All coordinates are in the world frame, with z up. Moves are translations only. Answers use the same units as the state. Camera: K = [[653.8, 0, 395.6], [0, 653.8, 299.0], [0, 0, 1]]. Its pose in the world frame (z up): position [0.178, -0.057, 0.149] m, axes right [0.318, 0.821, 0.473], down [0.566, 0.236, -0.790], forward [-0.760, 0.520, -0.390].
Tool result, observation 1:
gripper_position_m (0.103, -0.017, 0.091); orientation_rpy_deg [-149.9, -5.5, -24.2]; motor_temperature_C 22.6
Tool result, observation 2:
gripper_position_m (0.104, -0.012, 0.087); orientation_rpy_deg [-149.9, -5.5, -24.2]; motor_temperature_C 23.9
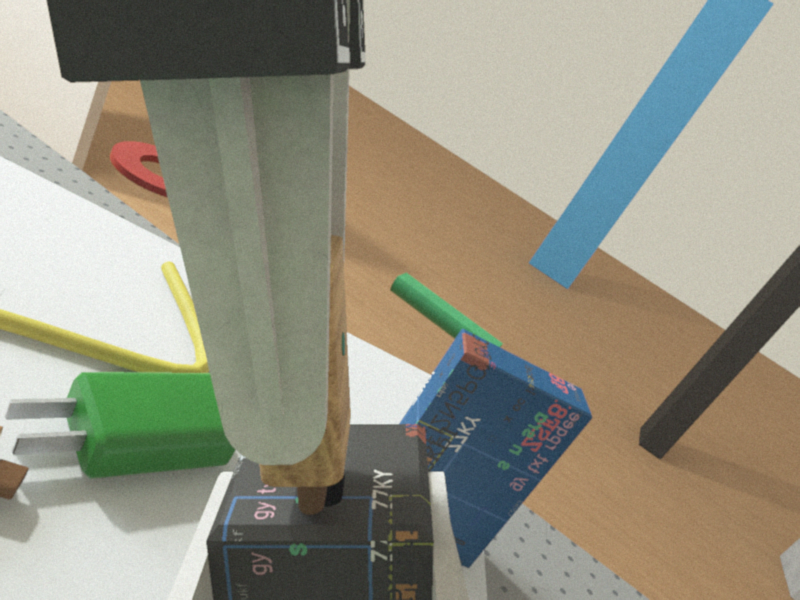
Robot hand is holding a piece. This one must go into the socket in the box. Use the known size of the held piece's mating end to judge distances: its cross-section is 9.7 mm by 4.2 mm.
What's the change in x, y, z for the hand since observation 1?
(0.001, 0.005, -0.004)
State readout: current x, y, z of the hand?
(0.104, -0.012, 0.087)
